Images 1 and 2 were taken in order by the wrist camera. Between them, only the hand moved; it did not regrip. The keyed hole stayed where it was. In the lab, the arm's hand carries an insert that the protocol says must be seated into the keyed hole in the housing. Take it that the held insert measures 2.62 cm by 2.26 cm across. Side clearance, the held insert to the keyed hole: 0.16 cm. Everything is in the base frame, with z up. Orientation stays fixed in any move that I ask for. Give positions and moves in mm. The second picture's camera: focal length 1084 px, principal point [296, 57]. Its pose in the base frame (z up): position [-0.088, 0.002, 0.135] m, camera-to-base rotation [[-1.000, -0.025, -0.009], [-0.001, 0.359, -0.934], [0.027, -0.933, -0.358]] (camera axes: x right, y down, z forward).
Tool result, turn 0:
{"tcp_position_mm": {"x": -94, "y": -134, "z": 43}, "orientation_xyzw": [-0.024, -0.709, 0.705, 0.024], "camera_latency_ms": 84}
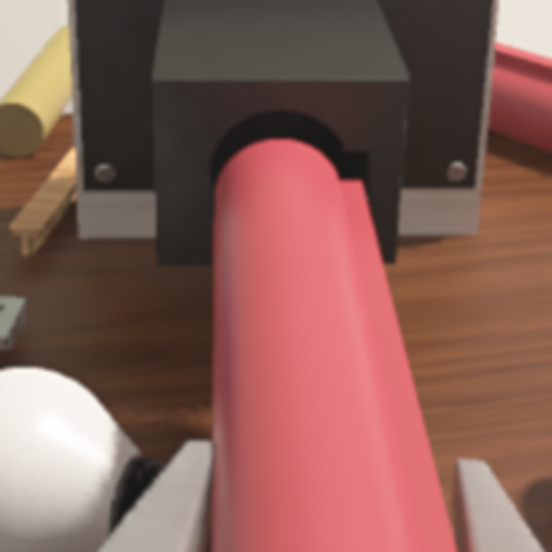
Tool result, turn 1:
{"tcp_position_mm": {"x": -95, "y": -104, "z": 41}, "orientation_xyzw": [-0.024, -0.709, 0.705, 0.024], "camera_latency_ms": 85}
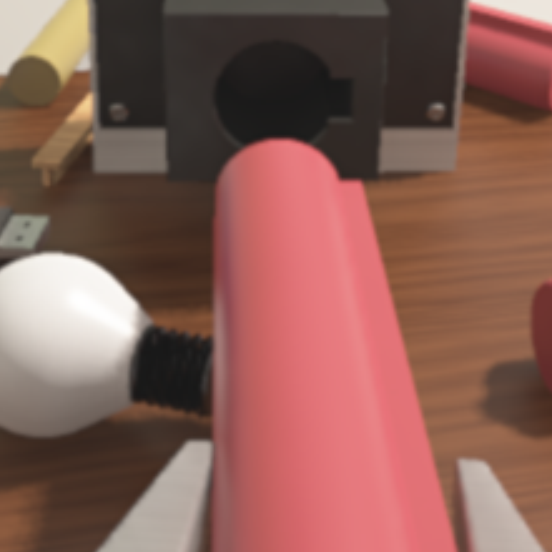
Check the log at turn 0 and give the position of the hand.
{"x": -94, "y": -134, "z": 43}
